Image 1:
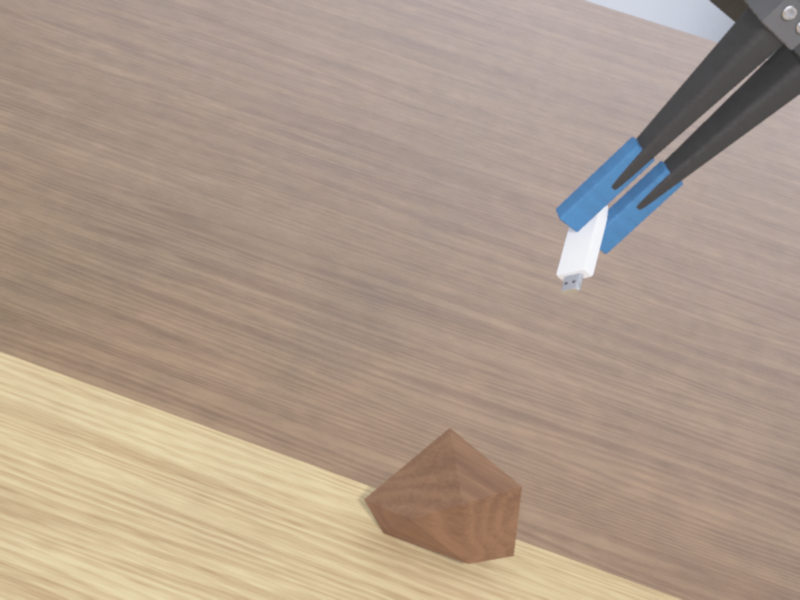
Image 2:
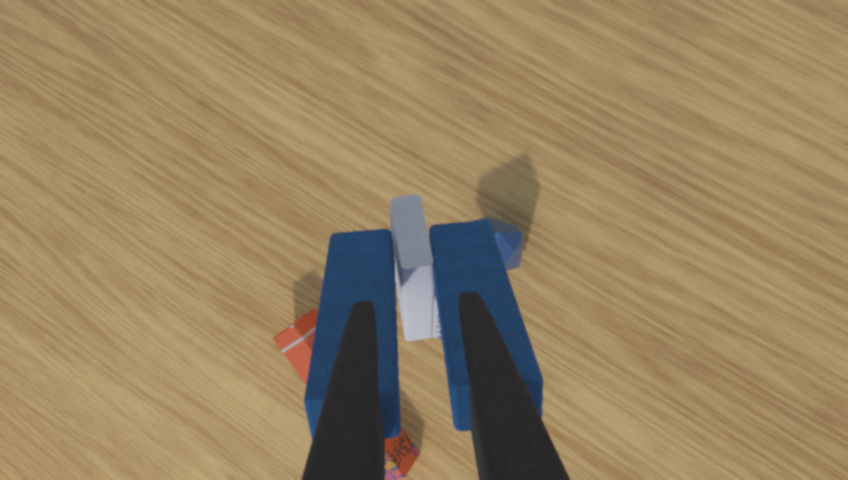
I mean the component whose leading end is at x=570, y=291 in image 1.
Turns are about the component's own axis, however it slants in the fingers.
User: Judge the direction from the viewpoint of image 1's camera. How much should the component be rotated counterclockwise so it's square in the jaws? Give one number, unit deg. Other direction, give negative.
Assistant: 4
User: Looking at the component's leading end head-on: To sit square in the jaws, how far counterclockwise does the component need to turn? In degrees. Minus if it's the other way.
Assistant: 4
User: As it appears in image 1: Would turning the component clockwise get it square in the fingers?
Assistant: no
